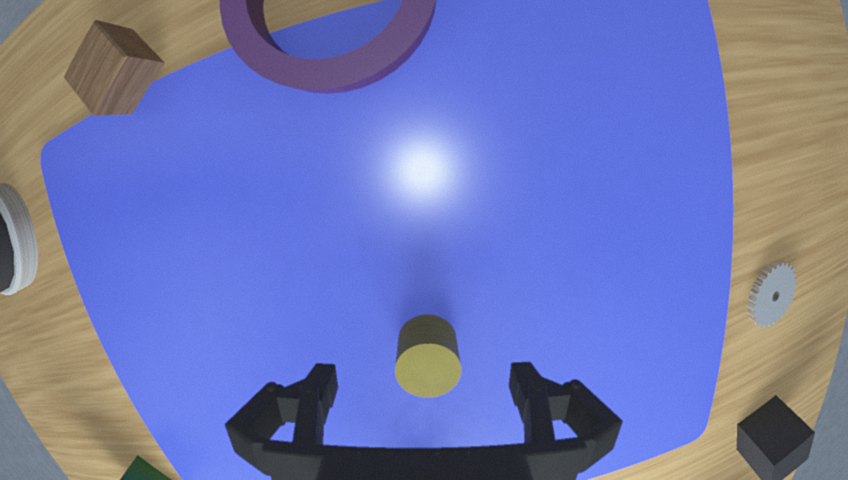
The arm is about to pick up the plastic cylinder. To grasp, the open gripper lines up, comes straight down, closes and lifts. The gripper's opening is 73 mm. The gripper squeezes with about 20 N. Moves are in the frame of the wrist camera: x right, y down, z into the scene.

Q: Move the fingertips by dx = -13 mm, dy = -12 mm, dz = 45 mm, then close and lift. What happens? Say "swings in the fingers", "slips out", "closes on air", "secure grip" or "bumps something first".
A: slips out

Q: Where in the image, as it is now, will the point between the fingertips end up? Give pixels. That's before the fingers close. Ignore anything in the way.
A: [398, 326]

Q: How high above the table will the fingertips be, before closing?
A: 15 mm

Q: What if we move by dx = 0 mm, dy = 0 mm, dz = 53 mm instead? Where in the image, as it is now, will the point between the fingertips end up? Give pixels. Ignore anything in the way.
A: [423, 345]

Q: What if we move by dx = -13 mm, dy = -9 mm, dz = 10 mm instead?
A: [393, 350]

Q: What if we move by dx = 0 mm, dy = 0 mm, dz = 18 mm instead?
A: [423, 364]
